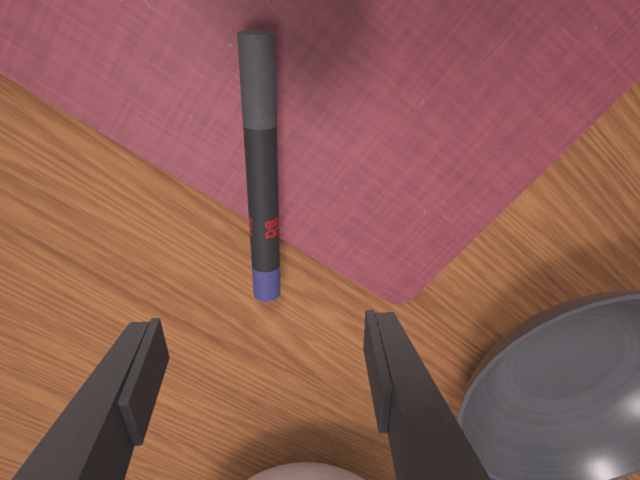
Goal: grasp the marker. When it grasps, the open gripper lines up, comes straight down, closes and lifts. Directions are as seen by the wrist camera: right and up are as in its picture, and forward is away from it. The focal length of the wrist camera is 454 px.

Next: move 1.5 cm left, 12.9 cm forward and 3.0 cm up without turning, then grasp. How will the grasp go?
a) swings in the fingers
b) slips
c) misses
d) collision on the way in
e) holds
e
